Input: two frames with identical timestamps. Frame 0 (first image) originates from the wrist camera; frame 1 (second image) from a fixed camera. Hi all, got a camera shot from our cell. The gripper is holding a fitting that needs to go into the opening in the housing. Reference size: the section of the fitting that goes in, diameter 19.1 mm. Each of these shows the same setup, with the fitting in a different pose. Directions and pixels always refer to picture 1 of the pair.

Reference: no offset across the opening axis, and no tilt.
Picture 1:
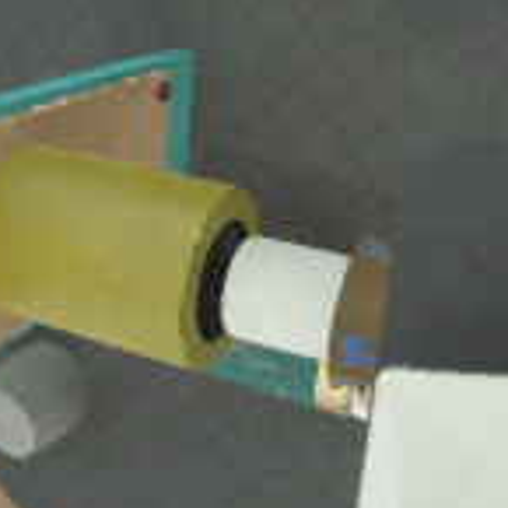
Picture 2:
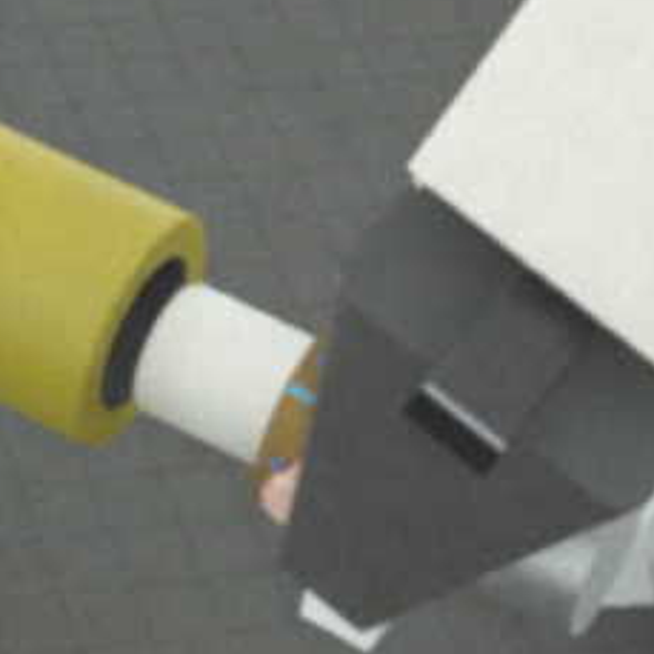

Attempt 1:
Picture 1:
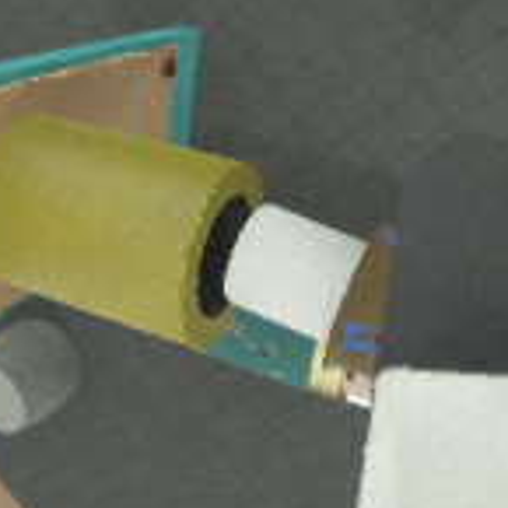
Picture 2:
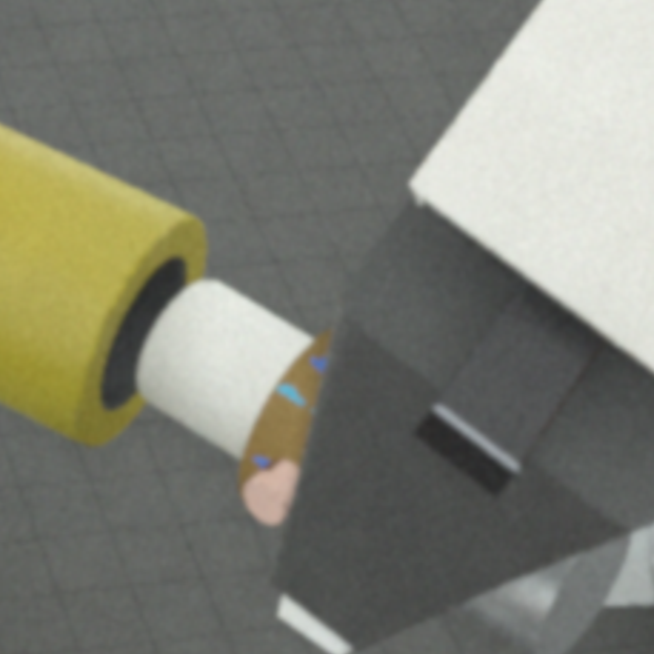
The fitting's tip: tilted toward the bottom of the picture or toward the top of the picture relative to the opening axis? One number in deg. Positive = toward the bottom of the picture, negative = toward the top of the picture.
-7.3
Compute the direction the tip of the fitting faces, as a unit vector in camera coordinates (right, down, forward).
[-0.92, -0.37, 0.10]

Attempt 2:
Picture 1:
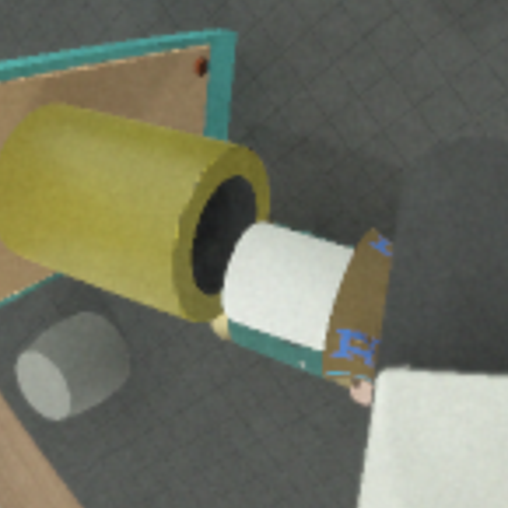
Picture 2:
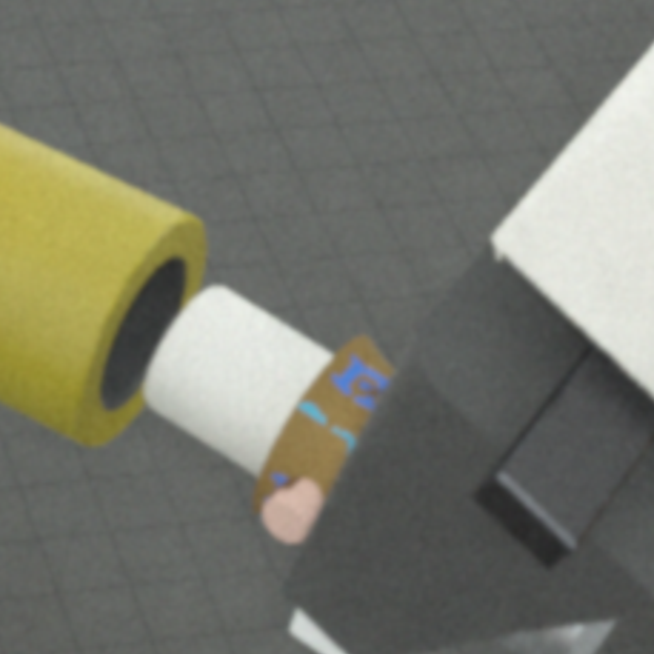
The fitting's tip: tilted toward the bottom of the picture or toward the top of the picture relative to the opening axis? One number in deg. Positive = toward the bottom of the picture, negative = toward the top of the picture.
-0.9
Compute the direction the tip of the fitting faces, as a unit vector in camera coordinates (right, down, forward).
[-0.95, -0.27, 0.17]

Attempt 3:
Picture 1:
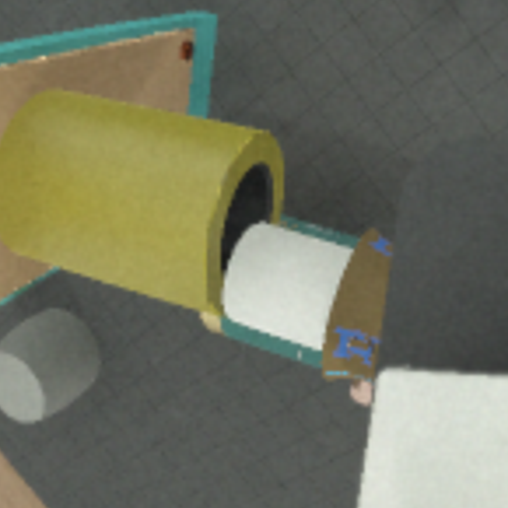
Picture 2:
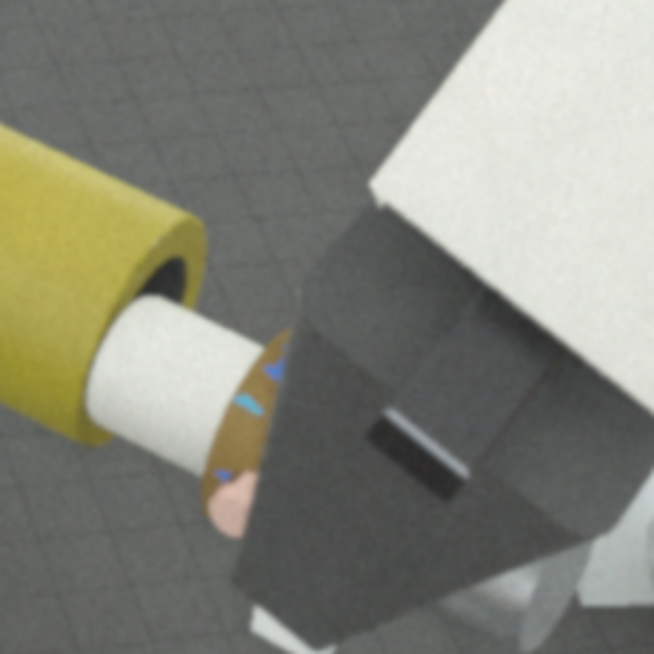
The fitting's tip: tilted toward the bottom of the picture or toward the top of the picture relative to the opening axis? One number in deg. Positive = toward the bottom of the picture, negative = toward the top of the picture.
-2.8
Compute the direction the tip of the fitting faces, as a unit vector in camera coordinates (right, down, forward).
[-0.95, -0.27, 0.19]

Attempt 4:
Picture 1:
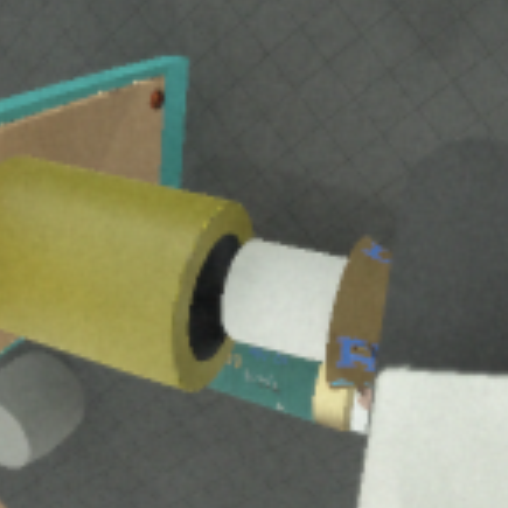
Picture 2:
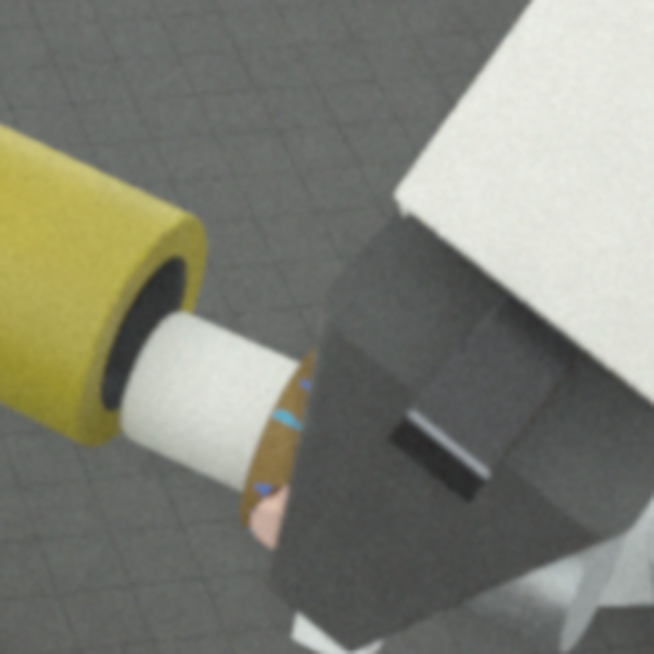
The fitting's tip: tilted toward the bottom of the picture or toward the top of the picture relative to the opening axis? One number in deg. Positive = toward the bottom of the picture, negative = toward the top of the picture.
0.7
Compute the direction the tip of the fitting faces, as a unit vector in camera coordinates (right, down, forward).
[-0.97, -0.19, 0.18]
